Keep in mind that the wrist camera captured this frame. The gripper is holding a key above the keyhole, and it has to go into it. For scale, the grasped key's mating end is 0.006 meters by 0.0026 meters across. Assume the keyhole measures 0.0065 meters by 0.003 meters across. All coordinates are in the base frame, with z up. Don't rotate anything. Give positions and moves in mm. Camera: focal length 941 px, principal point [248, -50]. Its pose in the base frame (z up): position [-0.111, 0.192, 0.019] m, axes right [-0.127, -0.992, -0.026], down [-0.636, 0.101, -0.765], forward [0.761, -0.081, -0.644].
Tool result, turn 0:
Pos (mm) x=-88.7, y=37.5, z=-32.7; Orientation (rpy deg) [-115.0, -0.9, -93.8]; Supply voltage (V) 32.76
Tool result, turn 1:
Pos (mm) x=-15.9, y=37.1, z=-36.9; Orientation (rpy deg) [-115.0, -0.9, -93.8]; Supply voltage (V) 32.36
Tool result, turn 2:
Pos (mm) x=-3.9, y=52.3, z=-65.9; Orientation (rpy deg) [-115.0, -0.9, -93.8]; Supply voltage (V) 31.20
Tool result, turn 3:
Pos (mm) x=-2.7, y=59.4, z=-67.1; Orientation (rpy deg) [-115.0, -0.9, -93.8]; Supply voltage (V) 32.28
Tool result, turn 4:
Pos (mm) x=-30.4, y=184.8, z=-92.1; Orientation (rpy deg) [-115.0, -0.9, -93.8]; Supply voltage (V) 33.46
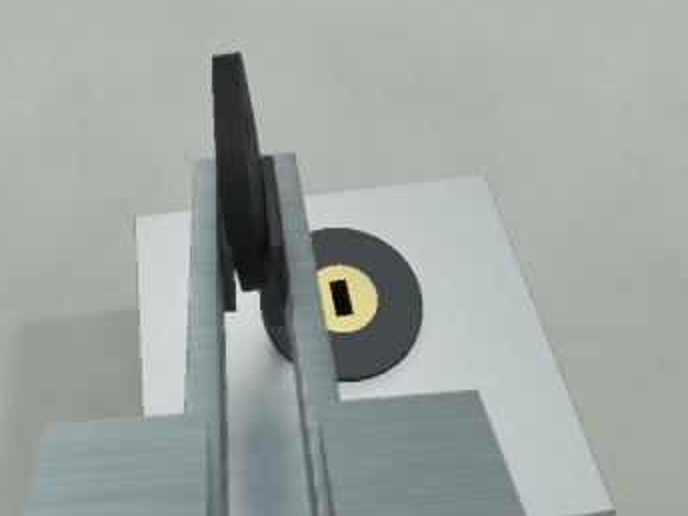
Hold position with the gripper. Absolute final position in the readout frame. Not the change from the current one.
x=-30.4, y=184.8, z=-92.1
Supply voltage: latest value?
33.46 V
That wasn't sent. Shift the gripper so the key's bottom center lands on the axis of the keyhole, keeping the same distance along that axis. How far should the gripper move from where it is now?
x=4.4, y=-11.6, z=0.0
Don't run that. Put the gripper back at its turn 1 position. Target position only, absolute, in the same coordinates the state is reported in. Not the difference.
x=-15.9, y=37.1, z=-36.9
